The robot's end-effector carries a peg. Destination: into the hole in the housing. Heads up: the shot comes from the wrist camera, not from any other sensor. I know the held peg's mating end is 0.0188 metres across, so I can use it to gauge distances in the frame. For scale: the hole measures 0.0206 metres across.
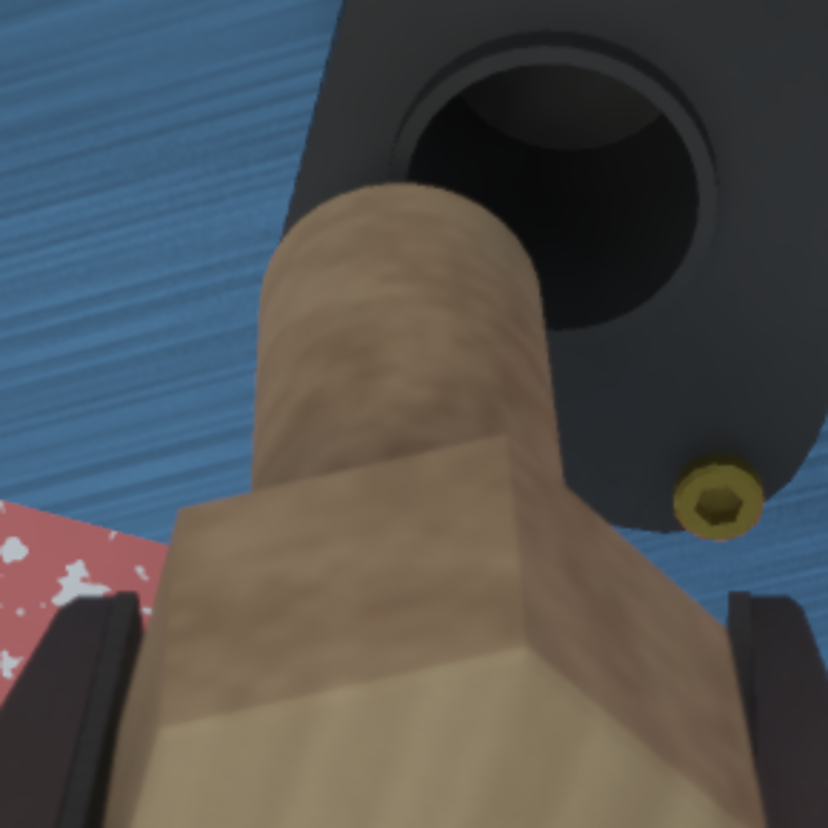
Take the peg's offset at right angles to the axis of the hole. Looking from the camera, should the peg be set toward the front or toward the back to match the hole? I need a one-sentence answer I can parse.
It should be set toward the front.
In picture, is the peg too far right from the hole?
No
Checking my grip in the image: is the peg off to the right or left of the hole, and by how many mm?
Left, 9 mm
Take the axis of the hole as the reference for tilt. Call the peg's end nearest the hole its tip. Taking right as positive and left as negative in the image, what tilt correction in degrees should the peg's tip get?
6°
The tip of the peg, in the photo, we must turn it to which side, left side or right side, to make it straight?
right
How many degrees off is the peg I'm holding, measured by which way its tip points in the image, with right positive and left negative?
-6°
